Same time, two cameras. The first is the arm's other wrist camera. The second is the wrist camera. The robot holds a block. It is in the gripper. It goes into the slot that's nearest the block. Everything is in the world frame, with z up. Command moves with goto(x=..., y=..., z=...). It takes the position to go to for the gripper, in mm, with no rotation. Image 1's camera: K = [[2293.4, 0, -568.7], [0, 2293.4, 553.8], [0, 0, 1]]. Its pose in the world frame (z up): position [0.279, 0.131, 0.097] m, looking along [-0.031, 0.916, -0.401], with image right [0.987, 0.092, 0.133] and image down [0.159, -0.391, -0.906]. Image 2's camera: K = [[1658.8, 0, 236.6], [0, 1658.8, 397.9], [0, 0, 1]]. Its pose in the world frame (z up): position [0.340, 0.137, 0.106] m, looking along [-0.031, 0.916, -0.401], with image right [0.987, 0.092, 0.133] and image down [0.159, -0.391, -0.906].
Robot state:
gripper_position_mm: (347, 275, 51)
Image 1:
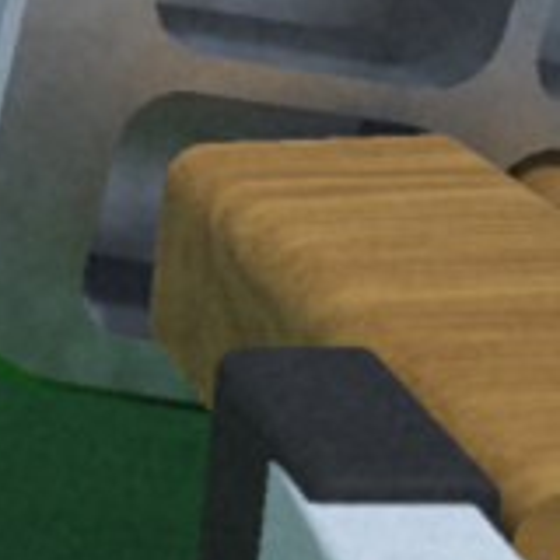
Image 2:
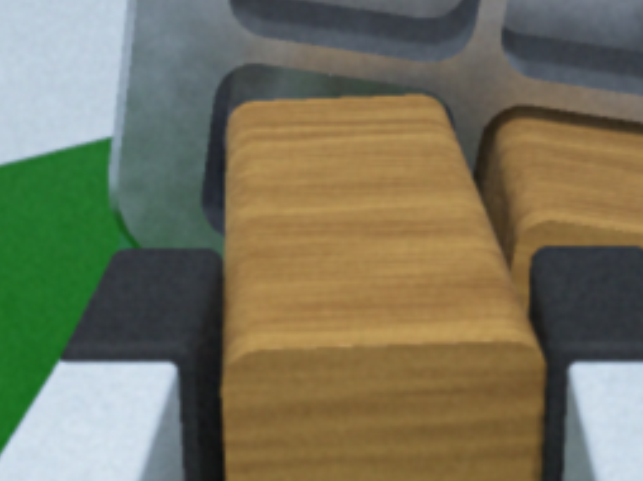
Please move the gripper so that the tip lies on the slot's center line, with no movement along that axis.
goto(x=345, y=275, z=50)
